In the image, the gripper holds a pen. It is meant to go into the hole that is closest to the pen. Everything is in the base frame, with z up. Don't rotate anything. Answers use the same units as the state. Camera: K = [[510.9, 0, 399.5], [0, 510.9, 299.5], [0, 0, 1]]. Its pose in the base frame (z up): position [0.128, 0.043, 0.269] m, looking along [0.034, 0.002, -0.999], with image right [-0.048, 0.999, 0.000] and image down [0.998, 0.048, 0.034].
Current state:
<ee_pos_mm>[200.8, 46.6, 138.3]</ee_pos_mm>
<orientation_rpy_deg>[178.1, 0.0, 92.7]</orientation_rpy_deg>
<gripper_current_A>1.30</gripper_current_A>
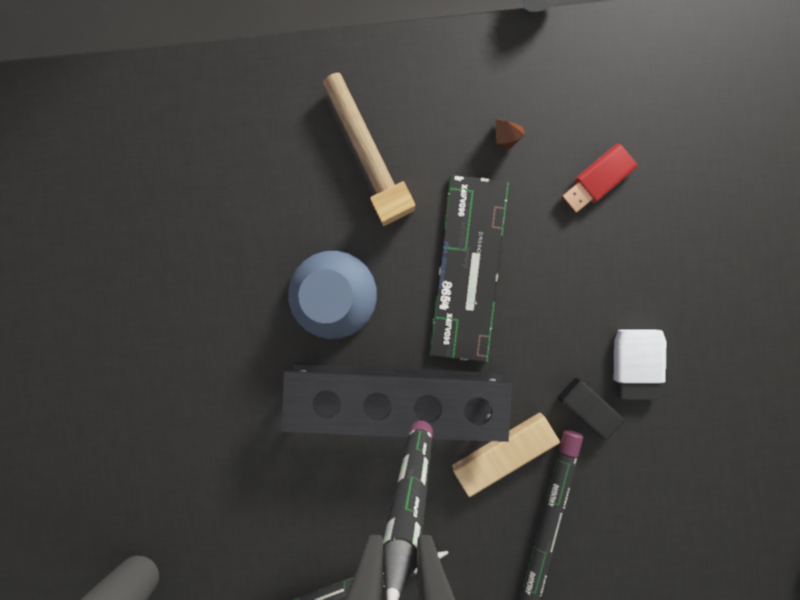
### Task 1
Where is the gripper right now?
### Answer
[200.8, 46.6, 138.3]
